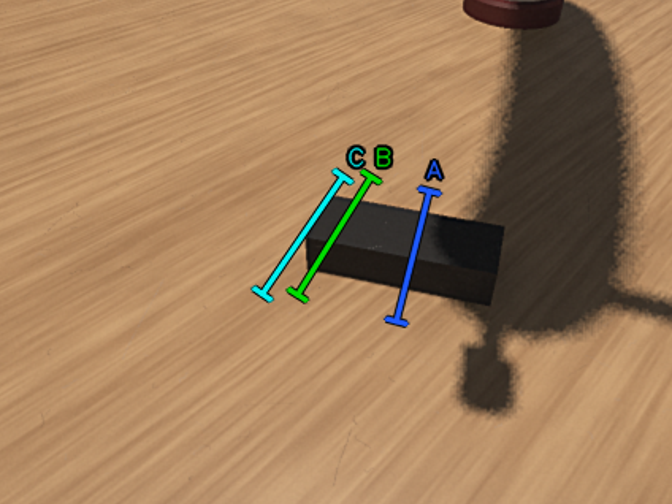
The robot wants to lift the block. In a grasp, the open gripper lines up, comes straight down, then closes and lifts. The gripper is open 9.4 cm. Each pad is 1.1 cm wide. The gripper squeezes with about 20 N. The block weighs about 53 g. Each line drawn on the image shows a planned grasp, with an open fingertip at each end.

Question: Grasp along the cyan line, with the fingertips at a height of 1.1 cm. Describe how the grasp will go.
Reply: It slips out as the fingers close.
